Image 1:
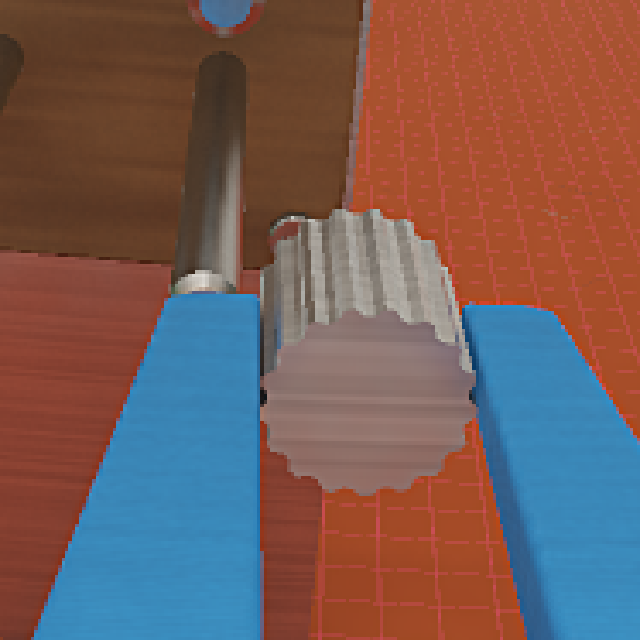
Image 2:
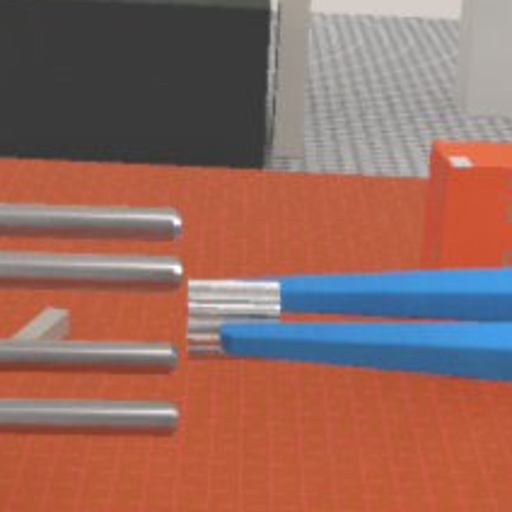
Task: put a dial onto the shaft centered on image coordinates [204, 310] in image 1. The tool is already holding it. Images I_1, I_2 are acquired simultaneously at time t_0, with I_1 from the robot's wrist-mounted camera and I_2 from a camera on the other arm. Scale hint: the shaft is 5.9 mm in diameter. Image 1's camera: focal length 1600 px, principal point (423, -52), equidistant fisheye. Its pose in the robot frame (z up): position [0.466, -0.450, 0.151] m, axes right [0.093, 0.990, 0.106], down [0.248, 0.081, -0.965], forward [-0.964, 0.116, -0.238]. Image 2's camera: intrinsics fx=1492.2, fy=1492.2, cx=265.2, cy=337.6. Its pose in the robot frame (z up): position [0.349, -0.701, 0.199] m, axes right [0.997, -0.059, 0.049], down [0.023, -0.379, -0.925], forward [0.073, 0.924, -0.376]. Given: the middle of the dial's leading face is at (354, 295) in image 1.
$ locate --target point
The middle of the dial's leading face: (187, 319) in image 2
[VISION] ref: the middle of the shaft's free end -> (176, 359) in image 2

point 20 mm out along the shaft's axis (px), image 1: (195, 443)
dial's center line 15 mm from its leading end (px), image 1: (366, 391)
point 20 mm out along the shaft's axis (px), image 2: (285, 361)
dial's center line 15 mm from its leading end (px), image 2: (266, 320)
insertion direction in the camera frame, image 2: [-1.00, -0.02, -0.07]
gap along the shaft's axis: 2 mm
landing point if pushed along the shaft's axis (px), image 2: (176, 319)
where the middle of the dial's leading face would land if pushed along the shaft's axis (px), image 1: (353, 283)
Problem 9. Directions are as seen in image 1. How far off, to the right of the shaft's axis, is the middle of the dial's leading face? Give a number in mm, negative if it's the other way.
12
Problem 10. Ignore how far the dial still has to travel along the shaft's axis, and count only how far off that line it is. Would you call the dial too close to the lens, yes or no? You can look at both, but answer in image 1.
Yes
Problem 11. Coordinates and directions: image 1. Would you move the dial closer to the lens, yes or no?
No
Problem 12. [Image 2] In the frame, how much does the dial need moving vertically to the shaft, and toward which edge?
7 mm, toward the bottom edge
